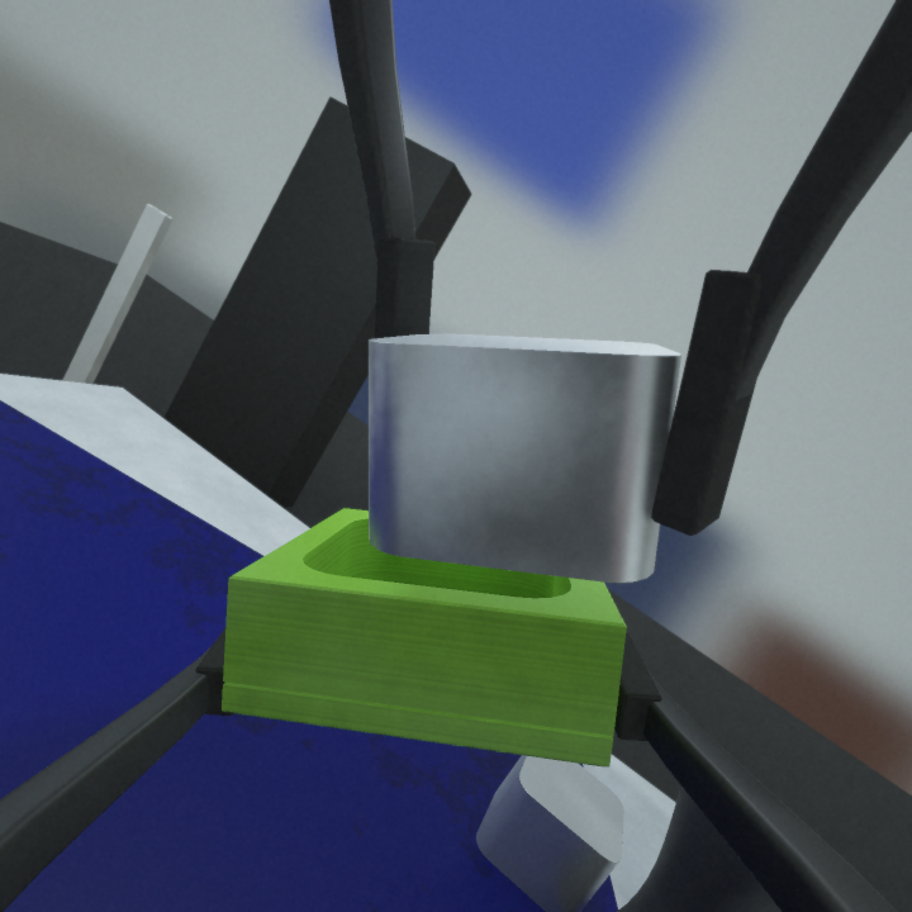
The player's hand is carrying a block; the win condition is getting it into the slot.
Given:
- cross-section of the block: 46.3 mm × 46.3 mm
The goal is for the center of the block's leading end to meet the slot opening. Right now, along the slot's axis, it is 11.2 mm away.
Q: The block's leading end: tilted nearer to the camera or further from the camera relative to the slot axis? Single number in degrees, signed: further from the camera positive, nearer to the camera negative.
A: +9
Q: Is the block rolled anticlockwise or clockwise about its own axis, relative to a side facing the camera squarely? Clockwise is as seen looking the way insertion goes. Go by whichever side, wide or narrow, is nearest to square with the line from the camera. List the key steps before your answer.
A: Across its leading end, its midline runs from (398, 506) to (644, 532)
Square to the camera, that would run from (395, 509) to (643, 528)
So it's rolled about 5° clockwise
Final answer: Clockwise
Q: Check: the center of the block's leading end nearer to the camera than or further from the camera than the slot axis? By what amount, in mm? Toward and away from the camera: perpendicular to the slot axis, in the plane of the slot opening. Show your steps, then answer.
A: Leading end at (516, 518), slot at (445, 549)
Gap along the axis ≈ 11.2 mm
Pushed straight in, it lands at (510, 576)
Its miss has a component of 19.7 px nearer to the camera
Scale that way ≈ 1.35 px/mm
Offset = 19.7 / 1.35 = 14.6 mm
Final answer: Nearer, 14.6 mm
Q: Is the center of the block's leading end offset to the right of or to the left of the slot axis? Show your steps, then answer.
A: Leading end at (516, 518), slot at (445, 549)
Gap along the axis ≈ 11.2 mm
Pushed straight in, it lands at (510, 576)
Its miss has a component of 67.3 px to the right
Scale that way ≈ 4.94 px/mm
Offset = 67.3 / 4.94 = 13.6 mm
Final answer: Right
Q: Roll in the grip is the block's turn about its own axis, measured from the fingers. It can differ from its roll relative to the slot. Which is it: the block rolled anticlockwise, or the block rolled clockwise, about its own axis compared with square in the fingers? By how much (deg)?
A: Anticlockwise, 31 degrees
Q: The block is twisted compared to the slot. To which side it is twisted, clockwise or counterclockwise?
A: Clockwise
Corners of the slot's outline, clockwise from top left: (285, 569), (361, 515), (556, 536), (577, 604)
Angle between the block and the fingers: 7 degrees
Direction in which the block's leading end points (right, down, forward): [-0.04, 0.97, 0.24]
